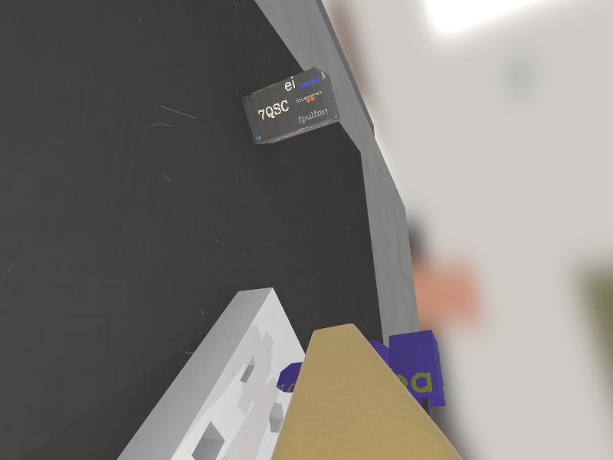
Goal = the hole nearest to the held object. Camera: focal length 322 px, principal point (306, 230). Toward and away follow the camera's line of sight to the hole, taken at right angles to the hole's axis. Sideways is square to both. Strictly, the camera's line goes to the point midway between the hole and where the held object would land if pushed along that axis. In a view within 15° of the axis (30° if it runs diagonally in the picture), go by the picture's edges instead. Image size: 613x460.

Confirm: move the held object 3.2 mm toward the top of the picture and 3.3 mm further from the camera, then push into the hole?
No. That move goes the wrong way. Swing the held object's tail end 5° toward the bottom of the picture and 3° further from the camera, pivoting on its tip. Twist it 6° clockwise, as seen from its tail end. Move the held object 3.2 mm toward the top of the picture and 3.3 mm nearer to the camera. Then slide it straight in.
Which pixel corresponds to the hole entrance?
(248, 370)
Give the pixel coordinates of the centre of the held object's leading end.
(279, 380)
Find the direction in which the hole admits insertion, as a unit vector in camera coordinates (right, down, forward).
[-0.89, 0.17, 0.41]
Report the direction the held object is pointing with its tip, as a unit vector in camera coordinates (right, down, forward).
[-0.86, 0.28, 0.42]
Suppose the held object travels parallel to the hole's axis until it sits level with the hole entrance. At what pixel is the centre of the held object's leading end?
(253, 380)
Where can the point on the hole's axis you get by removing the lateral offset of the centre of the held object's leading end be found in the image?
(275, 371)
